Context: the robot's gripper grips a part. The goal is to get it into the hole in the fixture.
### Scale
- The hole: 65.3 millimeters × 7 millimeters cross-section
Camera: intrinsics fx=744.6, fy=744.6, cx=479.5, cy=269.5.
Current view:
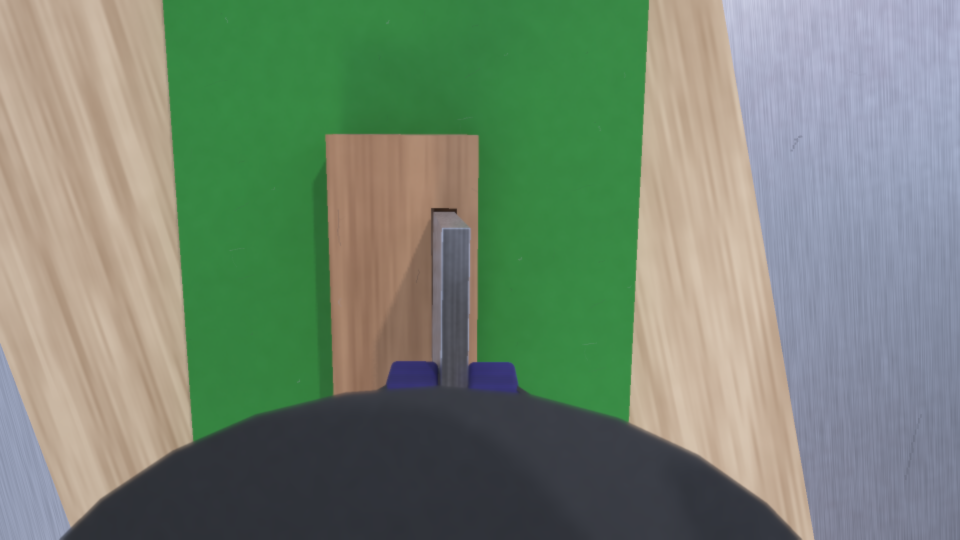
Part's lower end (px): (442, 329)
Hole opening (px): (444, 325)
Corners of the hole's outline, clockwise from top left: (431, 208), (456, 208), (456, 435), (432, 435)
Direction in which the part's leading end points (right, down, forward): [-0.09, -0.13, 0.99]
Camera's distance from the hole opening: 20.8 cm
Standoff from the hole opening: 5.6 mm
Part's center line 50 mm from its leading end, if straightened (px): (435, 394)
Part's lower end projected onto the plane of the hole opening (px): (443, 324)
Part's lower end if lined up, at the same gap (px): (443, 330)
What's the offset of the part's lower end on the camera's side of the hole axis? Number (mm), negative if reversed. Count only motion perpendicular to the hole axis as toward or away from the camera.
+0.2
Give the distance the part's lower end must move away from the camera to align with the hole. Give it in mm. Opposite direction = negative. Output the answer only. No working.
+0.2
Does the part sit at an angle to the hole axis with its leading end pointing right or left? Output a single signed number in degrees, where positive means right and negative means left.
-3.6
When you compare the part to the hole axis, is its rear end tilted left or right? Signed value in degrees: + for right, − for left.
+3.6
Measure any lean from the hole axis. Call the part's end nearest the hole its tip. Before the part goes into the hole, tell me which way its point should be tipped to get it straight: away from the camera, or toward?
Toward
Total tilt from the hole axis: 5.1°
